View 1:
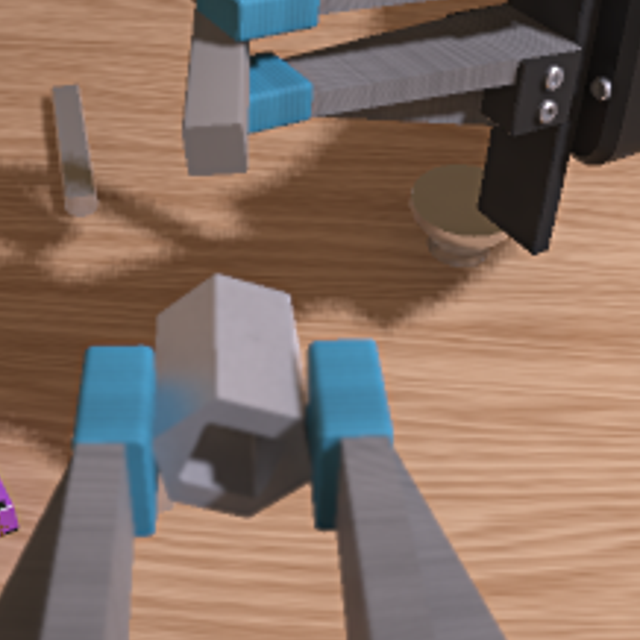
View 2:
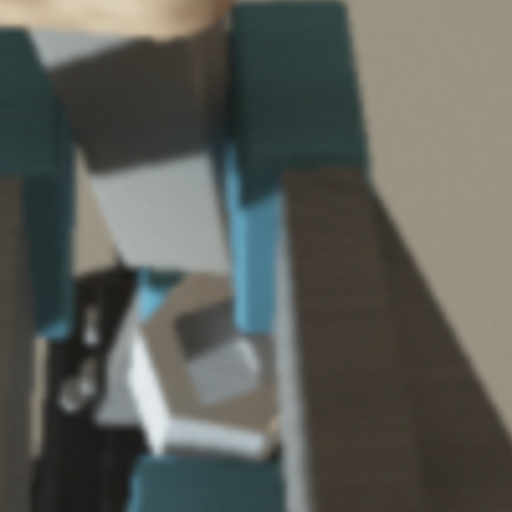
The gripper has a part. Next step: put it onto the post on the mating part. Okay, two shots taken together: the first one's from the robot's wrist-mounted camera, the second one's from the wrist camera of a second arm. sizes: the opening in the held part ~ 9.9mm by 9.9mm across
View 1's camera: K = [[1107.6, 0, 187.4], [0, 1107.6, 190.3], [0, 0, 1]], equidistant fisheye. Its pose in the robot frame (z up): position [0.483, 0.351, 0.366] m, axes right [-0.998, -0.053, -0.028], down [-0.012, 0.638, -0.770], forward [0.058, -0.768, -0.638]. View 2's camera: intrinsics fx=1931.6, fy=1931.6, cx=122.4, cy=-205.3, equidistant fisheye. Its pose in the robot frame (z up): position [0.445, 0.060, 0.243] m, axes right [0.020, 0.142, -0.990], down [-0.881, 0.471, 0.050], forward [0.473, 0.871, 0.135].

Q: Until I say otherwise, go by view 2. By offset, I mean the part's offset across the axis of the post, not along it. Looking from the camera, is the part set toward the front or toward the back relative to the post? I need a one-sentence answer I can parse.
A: It is set toward the front.
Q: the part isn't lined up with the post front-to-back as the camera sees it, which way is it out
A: forward, toward the camera
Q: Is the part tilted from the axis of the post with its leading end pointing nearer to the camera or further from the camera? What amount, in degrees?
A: Further, 1°
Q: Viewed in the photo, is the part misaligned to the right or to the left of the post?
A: Right
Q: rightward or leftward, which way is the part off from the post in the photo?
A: rightward
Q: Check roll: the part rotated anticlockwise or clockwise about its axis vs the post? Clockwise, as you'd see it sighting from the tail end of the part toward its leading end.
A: Clockwise
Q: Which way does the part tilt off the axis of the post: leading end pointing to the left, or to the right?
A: Right
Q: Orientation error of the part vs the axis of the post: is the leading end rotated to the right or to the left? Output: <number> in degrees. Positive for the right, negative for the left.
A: 7
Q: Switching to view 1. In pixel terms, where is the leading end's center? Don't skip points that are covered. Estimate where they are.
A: (230, 333)
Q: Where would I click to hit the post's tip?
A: (214, 150)
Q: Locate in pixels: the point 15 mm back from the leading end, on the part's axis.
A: (232, 409)
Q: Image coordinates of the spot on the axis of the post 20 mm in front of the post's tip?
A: (209, 231)
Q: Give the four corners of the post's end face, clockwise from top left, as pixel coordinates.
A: (180, 127), (242, 123), (248, 172), (188, 177)
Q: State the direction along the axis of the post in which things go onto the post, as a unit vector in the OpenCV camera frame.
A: [0.05, -0.61, 0.79]
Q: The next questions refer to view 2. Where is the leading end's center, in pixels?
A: (232, 347)
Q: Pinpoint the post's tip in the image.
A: (184, 214)
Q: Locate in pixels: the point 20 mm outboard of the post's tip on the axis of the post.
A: (200, 272)
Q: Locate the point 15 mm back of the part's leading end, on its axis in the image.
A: (222, 380)
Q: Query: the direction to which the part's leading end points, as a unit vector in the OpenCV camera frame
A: [0.02, -0.51, -0.86]
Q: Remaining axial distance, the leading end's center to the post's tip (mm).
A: 38 mm
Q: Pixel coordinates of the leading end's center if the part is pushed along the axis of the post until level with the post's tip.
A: (210, 253)
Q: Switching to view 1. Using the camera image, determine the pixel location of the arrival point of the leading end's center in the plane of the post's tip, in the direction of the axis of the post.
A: (236, 162)
